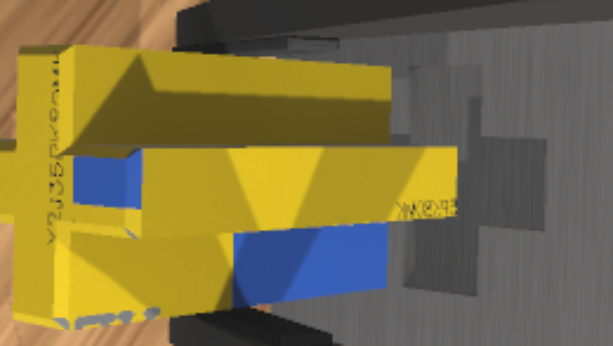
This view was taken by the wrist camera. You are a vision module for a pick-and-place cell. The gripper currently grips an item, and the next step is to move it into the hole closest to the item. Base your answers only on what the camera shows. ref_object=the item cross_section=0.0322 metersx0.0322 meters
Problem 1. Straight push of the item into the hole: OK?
Yes. It's lined up and straight, so push it straight in.
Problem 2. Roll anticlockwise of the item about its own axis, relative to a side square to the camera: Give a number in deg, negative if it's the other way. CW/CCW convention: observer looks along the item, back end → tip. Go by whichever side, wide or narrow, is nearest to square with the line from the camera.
-4
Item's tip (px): [366, 175]
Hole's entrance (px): [441, 178]
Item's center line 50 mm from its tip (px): [124, 182]
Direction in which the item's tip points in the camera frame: [0.71, 0.02, 0.71]
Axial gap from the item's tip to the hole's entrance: 21 mm
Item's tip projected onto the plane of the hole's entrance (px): [445, 173]
